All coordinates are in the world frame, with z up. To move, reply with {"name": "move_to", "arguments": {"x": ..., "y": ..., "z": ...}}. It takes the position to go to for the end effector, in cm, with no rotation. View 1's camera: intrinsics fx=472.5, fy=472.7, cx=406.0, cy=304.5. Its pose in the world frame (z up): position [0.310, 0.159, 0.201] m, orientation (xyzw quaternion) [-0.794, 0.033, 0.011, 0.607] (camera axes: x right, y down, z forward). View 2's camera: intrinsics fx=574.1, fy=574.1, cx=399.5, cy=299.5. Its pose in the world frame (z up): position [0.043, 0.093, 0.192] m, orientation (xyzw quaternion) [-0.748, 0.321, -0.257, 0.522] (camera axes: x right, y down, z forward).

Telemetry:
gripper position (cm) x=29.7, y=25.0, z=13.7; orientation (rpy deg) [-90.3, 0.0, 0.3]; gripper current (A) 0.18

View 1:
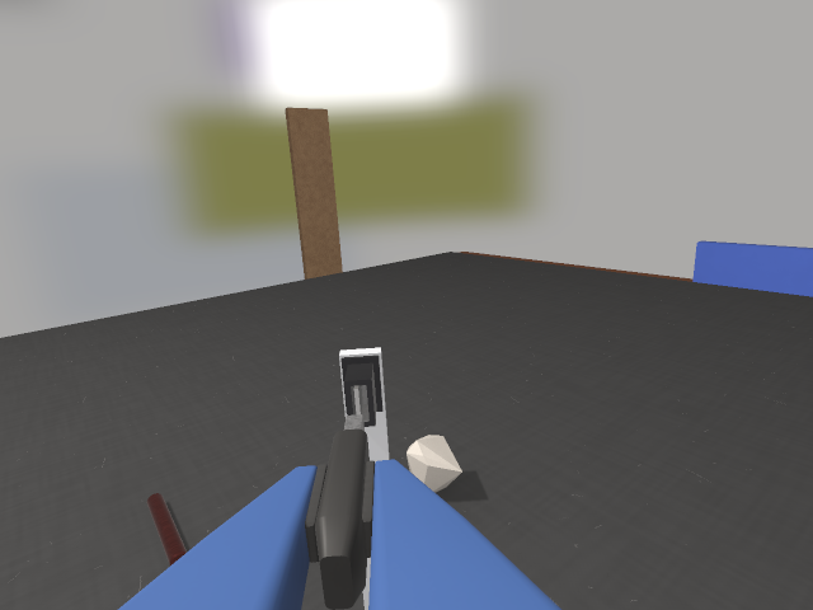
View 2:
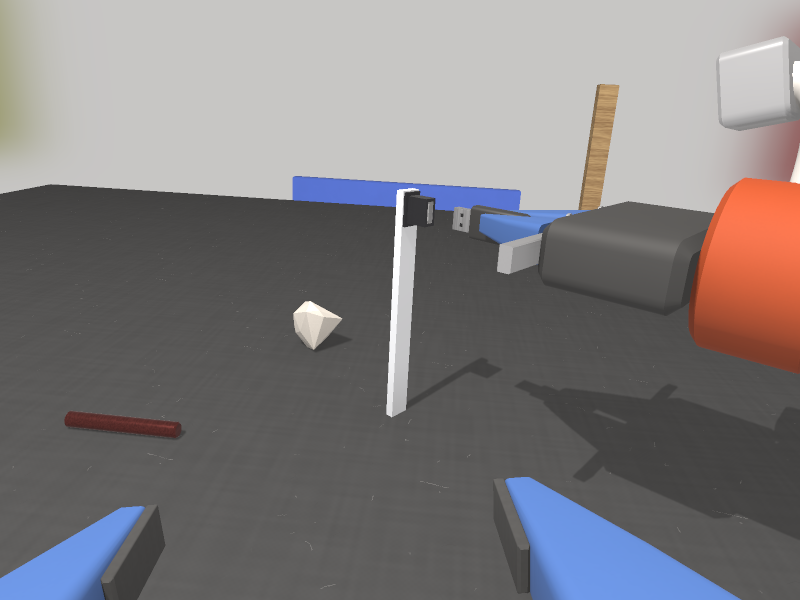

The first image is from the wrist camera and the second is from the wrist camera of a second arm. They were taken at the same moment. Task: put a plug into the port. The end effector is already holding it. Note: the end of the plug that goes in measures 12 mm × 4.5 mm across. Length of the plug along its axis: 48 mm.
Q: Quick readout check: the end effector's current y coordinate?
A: 25.0

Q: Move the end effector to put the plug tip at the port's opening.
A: {"name": "move_to", "arguments": {"x": 29.7, "y": 26.8, "z": 13.7}}
